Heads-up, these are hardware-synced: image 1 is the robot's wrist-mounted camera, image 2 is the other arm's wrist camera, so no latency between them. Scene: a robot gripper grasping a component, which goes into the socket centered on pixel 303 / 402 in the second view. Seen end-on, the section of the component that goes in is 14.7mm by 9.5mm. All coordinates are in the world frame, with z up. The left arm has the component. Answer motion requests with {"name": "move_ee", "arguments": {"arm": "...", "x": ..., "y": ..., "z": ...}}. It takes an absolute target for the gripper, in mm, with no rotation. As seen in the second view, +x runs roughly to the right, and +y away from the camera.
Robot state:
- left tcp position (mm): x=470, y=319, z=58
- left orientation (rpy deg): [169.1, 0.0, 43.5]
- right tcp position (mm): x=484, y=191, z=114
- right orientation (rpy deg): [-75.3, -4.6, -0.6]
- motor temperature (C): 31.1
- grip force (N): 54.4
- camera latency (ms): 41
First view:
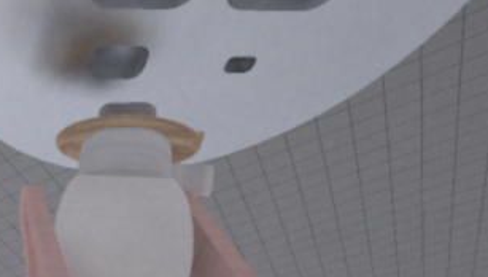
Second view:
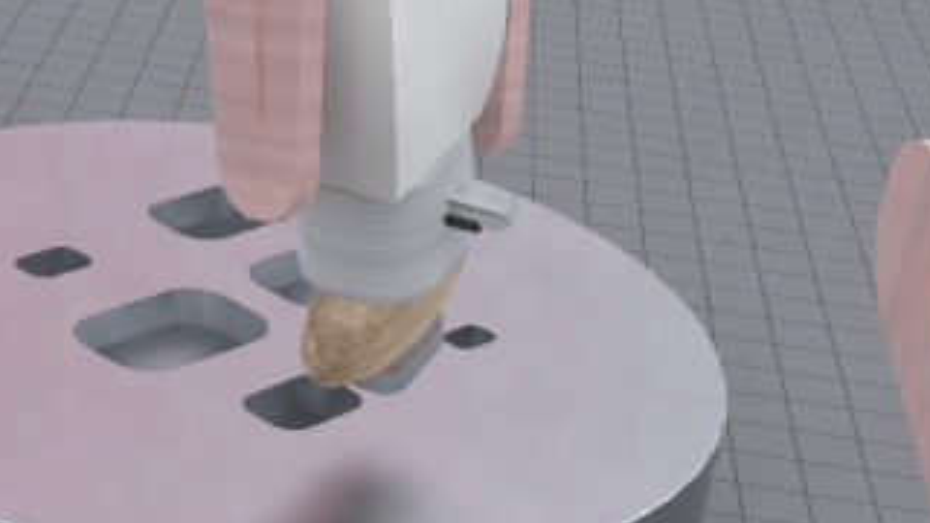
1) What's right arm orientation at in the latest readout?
[-75.3, -4.6, -0.6]
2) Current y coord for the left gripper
319 mm
